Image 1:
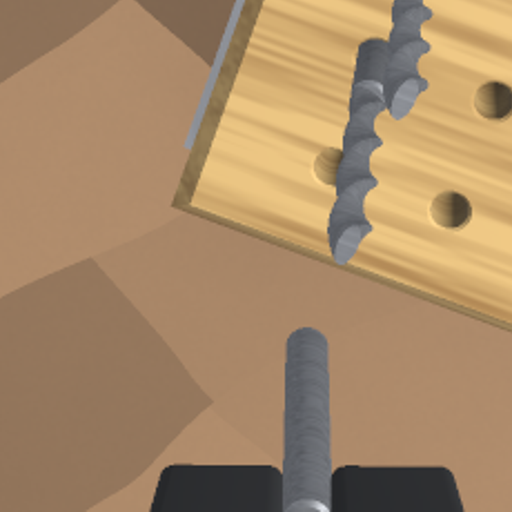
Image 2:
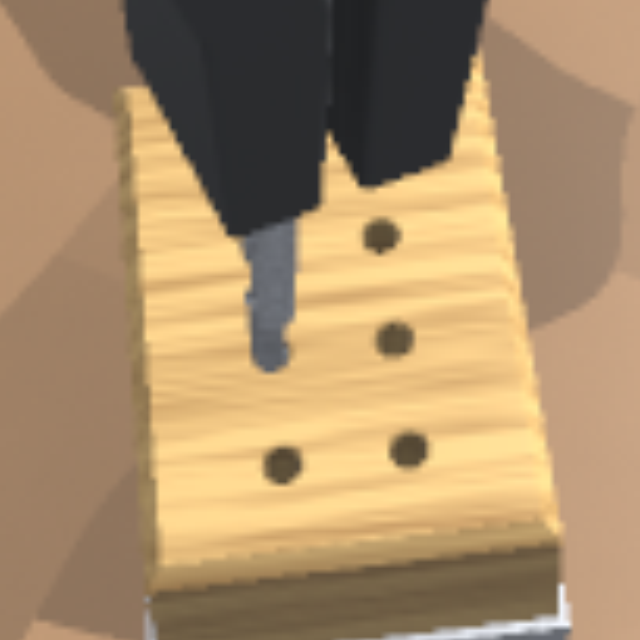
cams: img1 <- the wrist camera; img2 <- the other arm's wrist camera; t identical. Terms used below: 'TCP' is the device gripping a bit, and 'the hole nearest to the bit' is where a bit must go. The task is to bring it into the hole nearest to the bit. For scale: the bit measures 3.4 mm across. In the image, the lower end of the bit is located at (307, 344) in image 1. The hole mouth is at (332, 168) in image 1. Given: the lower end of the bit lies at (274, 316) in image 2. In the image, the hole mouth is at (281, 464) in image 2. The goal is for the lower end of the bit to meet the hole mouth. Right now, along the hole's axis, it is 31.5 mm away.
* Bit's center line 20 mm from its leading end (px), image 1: (307, 483)
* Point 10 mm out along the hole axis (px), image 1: (325, 210)
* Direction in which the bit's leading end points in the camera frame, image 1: [0.02, -0.21, 0.98]
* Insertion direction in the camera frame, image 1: [0.11, -0.21, 0.97]
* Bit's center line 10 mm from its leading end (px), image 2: (276, 251)
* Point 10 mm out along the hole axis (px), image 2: (275, 415)
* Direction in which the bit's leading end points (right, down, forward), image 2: [-0.08, 0.64, 0.76]
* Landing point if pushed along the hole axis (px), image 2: (291, 481)
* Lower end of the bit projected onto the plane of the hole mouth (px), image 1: (334, 188)
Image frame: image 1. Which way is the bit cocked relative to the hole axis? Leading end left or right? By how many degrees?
Left, 5 degrees
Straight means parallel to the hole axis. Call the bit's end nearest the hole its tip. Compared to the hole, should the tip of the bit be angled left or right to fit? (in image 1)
Right.
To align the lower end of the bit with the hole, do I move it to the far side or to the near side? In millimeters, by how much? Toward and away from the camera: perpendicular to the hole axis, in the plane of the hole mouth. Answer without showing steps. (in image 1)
Near side, 2 mm
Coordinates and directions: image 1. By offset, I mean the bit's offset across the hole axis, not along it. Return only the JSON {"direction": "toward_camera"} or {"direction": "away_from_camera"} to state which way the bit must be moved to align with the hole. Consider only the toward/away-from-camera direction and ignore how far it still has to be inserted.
{"direction": "toward_camera"}
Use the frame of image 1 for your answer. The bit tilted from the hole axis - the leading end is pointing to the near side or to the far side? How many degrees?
Far side, 1 degree
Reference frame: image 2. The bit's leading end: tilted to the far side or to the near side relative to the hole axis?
Near side
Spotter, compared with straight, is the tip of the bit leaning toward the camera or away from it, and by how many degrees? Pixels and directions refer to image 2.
Toward the camera, 2°
